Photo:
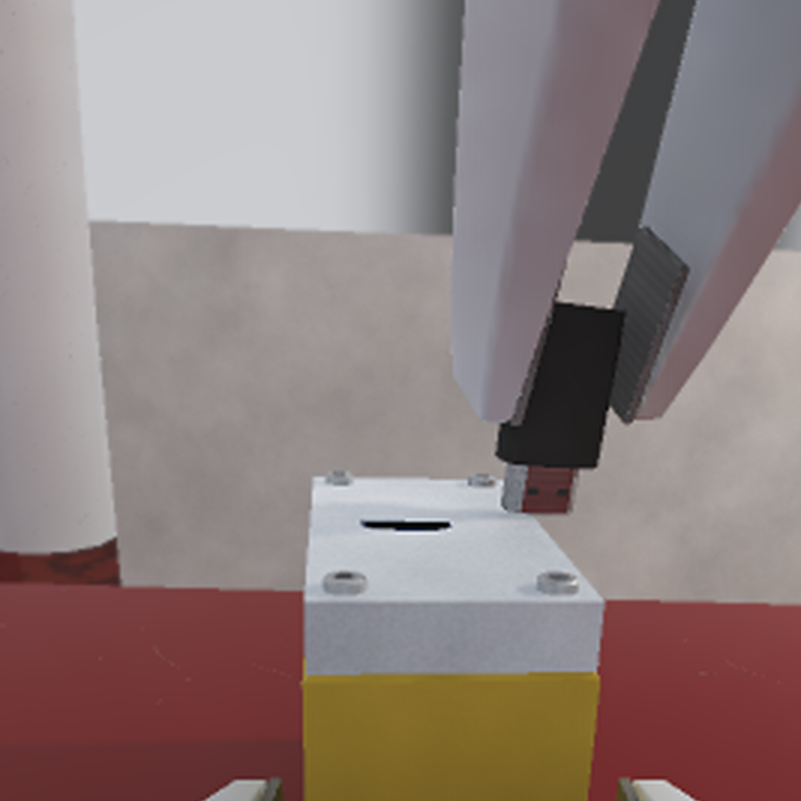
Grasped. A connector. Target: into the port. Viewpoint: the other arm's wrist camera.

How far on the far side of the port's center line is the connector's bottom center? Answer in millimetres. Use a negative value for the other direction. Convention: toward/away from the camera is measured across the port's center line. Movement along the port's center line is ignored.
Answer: 12.9
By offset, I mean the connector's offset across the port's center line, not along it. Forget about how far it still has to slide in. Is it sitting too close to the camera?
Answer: No
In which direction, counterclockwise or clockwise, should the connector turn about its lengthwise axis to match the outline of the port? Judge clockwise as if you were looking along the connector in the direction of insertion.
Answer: clockwise
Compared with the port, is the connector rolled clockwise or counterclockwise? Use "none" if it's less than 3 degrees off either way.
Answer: counterclockwise
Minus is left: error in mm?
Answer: 24.0 mm
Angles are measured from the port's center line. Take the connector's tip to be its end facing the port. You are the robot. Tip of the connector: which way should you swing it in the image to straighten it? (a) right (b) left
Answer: a
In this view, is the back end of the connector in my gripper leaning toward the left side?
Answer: No
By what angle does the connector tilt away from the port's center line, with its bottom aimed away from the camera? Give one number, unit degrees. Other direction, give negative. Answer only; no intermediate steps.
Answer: -1
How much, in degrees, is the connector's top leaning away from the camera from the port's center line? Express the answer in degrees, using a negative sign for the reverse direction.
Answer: 1
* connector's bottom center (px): [538, 511]
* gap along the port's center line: 0.7 mm
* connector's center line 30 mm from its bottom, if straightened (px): [551, 342]
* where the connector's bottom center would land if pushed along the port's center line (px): [538, 515]
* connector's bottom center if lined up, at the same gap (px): [406, 521]
